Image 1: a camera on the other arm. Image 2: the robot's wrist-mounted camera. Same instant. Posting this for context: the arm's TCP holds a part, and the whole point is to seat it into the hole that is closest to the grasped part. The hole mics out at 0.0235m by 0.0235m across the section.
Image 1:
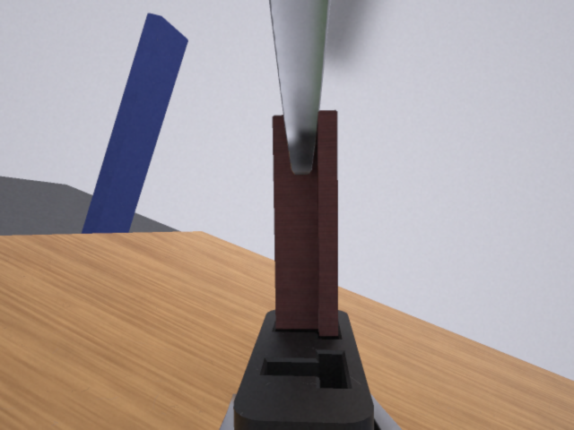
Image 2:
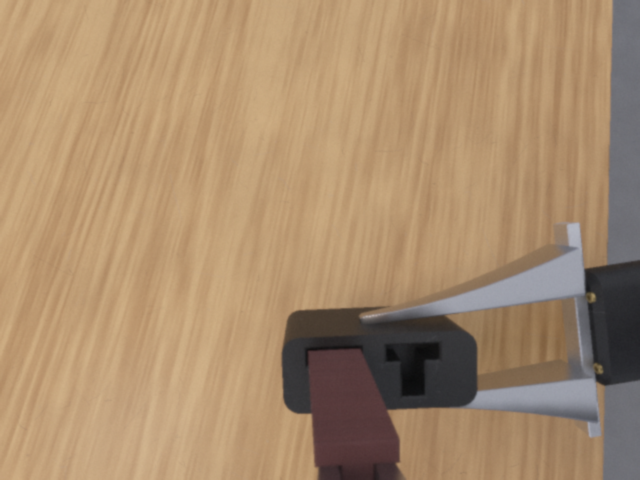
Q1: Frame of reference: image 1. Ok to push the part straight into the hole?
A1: Yes. It's lined up and straight, so guide it straight in.
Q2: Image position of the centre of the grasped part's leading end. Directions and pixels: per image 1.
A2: (306, 326)
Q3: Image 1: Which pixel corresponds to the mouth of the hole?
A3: (306, 326)
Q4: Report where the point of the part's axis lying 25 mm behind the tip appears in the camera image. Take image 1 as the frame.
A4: (305, 261)
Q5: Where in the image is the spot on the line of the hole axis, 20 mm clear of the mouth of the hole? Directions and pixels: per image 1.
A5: (305, 275)
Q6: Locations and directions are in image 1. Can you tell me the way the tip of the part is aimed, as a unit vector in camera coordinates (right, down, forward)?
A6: [0.01, 1.00, 0.09]
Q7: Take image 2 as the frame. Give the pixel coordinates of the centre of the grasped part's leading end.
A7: (335, 374)
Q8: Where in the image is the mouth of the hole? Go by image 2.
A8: (334, 374)
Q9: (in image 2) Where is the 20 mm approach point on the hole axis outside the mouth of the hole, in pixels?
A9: (338, 393)
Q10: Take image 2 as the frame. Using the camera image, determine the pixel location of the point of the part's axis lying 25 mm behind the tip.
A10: (340, 398)
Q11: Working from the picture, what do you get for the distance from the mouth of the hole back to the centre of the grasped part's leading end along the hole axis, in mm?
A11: 0.3
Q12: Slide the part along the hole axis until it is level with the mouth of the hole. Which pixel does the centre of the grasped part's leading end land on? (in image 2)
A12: (334, 374)
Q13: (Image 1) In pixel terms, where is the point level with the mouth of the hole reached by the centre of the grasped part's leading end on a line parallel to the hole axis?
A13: (306, 326)
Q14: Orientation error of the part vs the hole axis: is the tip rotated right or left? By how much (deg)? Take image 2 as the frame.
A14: 1 degree left
